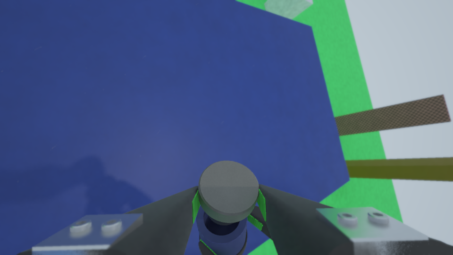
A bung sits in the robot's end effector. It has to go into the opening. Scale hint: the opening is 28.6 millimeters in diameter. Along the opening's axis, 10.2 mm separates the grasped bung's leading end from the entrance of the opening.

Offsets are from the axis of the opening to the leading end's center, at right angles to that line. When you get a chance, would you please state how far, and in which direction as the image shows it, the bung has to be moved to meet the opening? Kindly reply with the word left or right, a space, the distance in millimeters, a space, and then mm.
left 1.8 mm
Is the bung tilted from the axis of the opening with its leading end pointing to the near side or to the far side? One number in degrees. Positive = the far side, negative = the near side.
3
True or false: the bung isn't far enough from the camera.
False
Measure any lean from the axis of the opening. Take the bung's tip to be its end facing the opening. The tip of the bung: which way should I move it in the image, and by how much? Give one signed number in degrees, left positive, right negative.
-9°
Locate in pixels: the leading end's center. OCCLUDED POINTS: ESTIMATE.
(223, 207)
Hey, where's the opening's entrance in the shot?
(221, 215)
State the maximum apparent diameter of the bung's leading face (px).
35
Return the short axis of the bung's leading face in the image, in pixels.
33
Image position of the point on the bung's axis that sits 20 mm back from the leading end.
(227, 192)
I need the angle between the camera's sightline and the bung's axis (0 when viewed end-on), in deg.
27
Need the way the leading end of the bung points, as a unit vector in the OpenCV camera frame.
[-0.13, 0.75, 0.65]
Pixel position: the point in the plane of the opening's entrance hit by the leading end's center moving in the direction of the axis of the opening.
(224, 213)
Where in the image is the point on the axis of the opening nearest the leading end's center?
(221, 209)
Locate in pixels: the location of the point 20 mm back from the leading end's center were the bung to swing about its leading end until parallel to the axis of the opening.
(222, 191)
